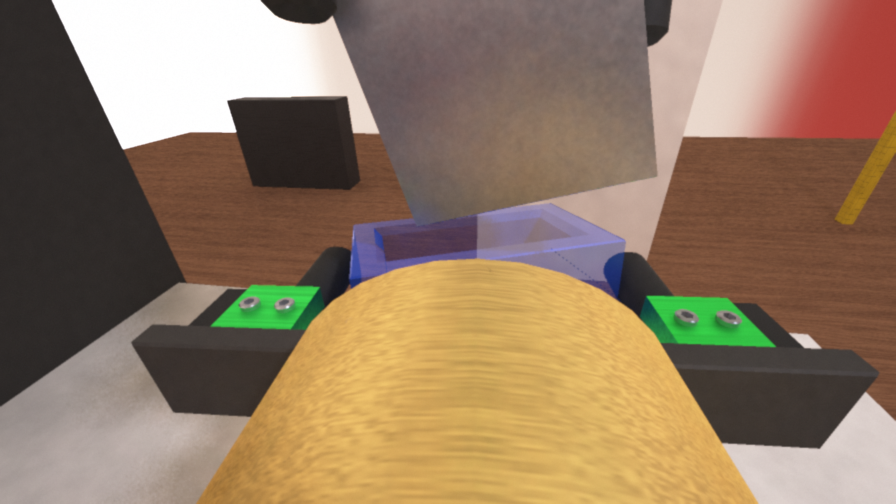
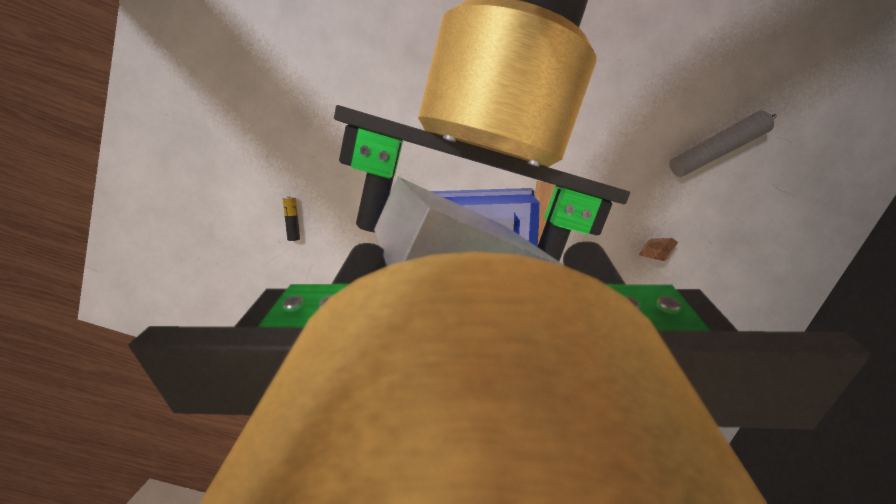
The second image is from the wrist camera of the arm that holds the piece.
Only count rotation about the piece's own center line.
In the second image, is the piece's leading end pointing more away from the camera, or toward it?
away
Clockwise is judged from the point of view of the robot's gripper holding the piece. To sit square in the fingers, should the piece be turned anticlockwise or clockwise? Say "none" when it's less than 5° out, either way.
anticlockwise
